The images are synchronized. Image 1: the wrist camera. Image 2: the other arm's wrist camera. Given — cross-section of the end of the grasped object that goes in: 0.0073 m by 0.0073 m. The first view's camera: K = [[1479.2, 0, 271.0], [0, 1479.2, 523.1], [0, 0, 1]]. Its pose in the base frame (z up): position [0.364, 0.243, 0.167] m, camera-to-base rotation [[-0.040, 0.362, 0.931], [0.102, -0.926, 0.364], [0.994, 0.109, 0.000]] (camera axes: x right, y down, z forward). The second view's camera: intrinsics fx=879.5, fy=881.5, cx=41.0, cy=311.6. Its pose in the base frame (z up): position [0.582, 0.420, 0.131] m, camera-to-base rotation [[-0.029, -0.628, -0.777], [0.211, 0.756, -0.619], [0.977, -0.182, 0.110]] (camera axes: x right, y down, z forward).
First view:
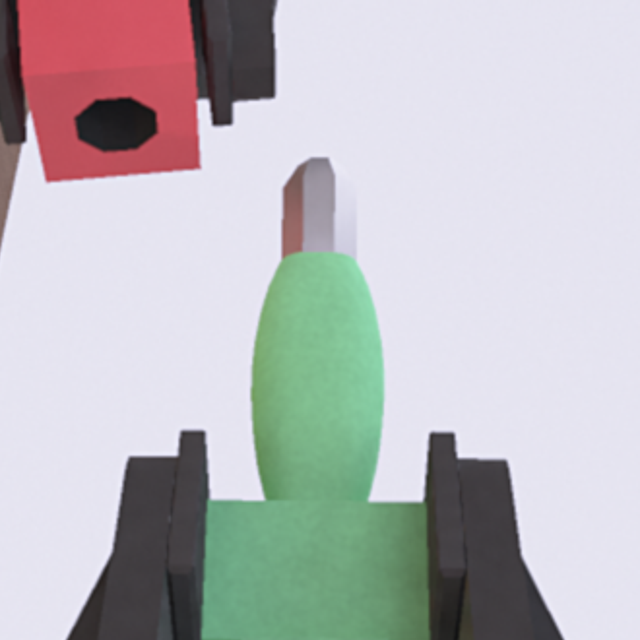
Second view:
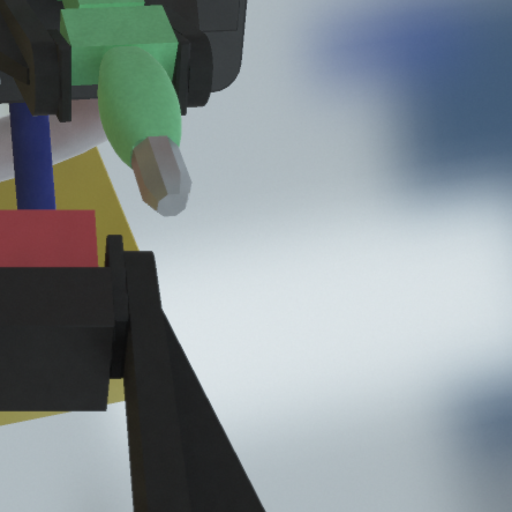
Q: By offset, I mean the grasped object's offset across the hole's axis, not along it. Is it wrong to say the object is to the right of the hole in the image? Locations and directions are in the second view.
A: No
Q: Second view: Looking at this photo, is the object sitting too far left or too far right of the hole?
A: It's sitting too far right.
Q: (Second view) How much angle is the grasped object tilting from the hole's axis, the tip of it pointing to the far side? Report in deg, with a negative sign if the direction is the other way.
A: 1.1
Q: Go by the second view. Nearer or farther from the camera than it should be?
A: nearer
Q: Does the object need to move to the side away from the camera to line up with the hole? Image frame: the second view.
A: Yes
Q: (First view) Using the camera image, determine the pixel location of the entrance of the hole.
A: [116, 125]
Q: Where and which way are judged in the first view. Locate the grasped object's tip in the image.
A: [319, 171]
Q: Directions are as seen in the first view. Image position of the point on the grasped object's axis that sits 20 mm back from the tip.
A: [318, 343]
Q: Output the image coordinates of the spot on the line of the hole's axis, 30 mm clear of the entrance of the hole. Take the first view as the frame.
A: [139, 397]
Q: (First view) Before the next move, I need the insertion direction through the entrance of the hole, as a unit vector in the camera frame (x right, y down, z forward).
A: [-0.11, -0.91, 0.41]
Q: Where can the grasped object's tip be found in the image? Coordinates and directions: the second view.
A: [171, 205]
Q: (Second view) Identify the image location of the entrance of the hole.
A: [41, 248]
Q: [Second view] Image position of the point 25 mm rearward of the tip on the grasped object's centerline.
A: [138, 107]
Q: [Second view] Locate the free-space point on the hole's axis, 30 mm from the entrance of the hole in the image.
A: [41, 130]
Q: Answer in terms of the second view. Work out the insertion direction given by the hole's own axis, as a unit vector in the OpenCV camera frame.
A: [0.00, 0.74, -0.67]
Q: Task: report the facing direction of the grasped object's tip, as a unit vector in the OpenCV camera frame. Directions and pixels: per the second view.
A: [0.13, 0.74, -0.66]
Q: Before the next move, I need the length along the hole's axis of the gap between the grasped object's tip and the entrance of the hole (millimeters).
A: 2.4 mm
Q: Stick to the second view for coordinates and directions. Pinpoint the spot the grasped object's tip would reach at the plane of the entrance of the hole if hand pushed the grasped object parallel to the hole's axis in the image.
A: [173, 216]
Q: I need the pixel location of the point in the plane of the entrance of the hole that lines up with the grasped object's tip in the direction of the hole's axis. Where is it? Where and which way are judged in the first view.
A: [316, 151]
